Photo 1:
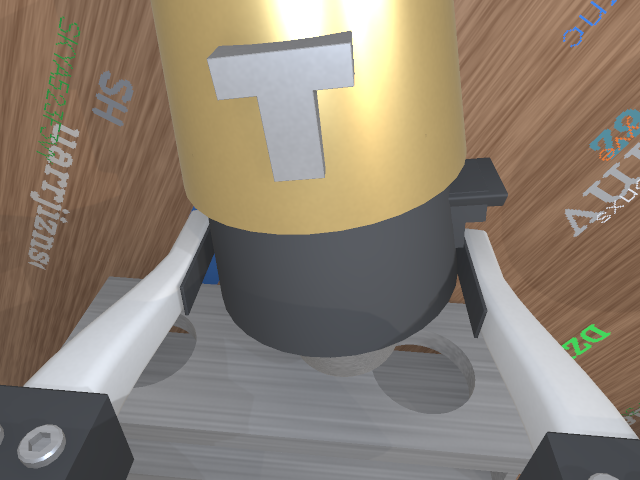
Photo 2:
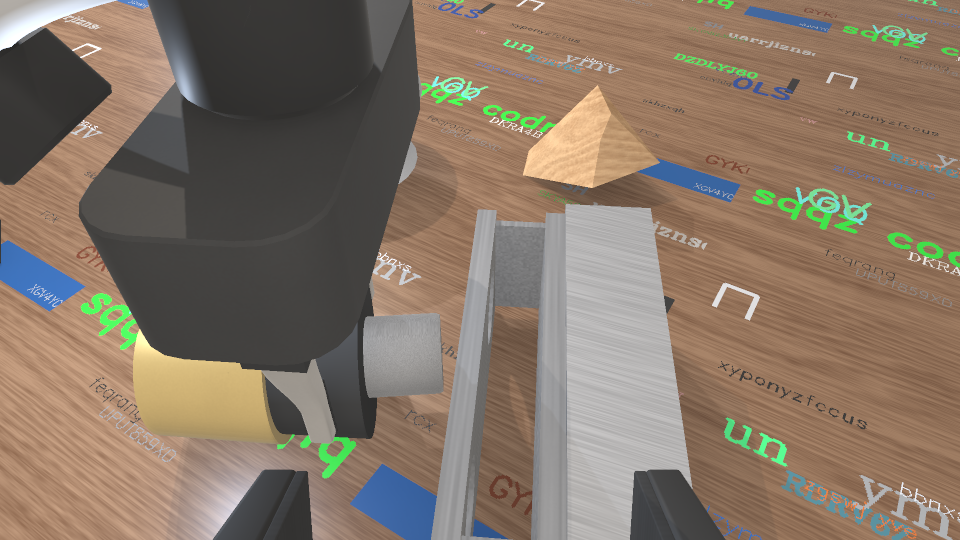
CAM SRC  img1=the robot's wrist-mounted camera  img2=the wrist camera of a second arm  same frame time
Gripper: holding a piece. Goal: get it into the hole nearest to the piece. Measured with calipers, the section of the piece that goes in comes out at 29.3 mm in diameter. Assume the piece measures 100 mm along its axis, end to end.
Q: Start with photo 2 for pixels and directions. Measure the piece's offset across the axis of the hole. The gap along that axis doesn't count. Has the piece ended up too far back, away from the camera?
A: No
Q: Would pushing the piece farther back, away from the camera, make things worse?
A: No
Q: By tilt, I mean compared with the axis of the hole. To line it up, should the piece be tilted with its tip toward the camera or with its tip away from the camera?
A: Tilt it 6° with its tip toward the camera.
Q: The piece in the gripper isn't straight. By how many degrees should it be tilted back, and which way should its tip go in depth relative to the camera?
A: 6°, tip toward the camera
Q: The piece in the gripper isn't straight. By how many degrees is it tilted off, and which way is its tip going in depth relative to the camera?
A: 6°, tip away from the camera
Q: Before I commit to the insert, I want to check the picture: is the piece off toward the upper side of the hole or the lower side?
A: It's off toward the lower side in the picture.
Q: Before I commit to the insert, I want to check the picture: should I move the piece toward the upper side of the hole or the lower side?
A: Move it toward the upper side in the picture.
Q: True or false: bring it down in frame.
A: False
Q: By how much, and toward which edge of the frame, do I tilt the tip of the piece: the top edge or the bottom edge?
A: 7° toward the bottom edge
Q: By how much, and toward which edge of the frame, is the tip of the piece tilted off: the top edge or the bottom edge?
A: 7° toward the top edge
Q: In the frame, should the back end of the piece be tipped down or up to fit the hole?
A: up
